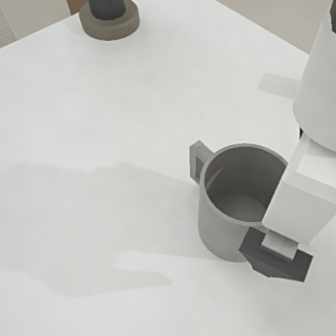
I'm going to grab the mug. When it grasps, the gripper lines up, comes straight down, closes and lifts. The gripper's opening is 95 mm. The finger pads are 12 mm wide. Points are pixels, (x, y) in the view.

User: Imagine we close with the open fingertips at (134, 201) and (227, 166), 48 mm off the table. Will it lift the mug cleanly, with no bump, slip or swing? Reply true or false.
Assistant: false
